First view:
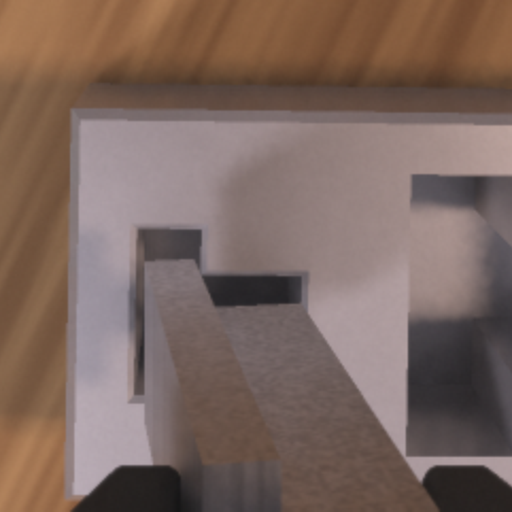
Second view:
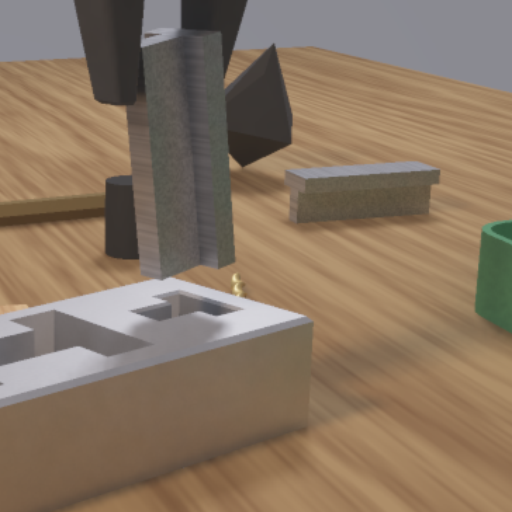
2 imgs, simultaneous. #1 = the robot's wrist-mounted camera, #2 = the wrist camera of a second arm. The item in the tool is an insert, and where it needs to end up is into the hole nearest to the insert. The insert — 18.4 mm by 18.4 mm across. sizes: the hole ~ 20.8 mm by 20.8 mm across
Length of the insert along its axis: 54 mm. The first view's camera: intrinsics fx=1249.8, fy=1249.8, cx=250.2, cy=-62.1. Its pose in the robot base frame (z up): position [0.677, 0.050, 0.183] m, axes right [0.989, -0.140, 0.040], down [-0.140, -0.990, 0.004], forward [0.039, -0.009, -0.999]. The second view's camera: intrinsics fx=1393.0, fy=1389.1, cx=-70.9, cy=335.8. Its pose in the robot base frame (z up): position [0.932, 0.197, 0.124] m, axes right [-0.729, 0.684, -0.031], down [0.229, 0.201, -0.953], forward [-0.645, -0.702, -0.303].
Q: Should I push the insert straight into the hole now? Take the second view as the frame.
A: Not yet. Tilt the insert's rear end 5.4° to the right and 4.5° further from the camera, pivoting on its tip. Then guide it straight in.
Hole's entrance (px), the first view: [218, 314]
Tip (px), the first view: [223, 336]
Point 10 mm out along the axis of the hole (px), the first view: [219, 340]
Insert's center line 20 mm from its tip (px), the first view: [251, 402]
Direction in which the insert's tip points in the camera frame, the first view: [-0.16, -0.02, 0.99]
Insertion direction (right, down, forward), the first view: [-0.04, 0.00, 1.00]
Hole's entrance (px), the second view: [178, 307]
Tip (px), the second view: [179, 266]
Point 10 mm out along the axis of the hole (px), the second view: [179, 267]
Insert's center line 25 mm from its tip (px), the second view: [171, 164]
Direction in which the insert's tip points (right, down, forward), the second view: [0.14, 0.92, 0.36]
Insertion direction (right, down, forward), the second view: [0.03, 0.95, 0.30]
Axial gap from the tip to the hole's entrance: 0.0103 m
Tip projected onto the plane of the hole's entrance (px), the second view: [178, 308]
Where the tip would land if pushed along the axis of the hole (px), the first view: [222, 310]
